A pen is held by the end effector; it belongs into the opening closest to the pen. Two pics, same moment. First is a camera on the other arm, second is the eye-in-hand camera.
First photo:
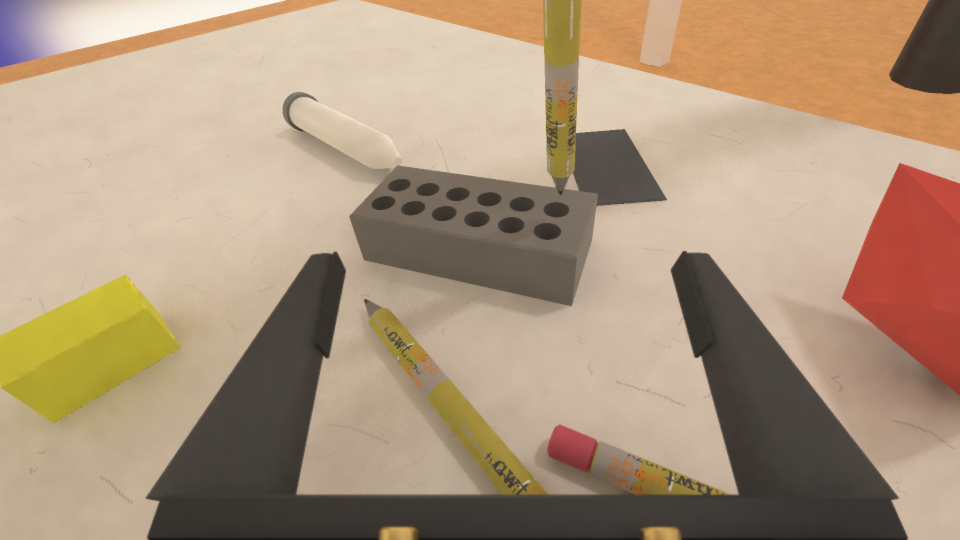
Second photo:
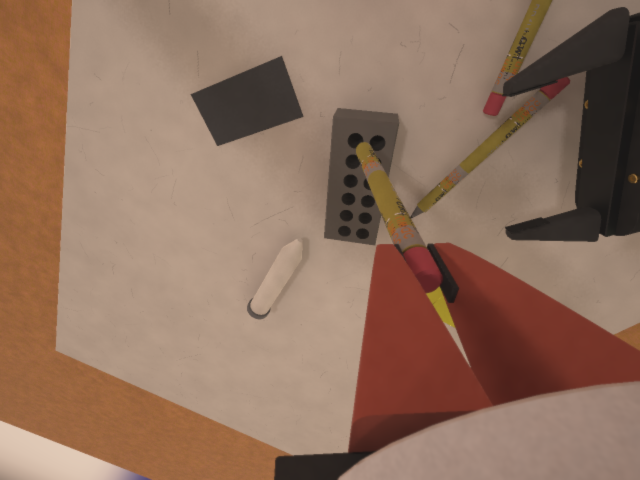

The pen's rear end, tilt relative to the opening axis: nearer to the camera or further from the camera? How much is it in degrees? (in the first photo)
nearer, 12°
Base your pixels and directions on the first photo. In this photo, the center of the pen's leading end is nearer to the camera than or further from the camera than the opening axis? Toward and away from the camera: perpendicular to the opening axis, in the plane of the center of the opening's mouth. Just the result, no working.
nearer
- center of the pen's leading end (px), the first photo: [560, 194]
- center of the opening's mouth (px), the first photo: [556, 209]
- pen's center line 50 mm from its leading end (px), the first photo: [561, 82]
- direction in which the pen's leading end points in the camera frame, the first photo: [0.14, 0.57, 0.81]
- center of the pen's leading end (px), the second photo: [360, 143]
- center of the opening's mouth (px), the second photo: [355, 140]
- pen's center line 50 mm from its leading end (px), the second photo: [374, 172]
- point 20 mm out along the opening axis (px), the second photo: [353, 150]
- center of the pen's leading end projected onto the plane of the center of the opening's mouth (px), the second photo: [361, 138]
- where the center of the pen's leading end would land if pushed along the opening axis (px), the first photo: [559, 215]
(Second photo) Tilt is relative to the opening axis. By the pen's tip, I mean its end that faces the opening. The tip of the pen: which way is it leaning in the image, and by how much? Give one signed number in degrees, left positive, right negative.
12°
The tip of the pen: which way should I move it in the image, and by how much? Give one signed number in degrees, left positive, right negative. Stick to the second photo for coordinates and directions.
-12°
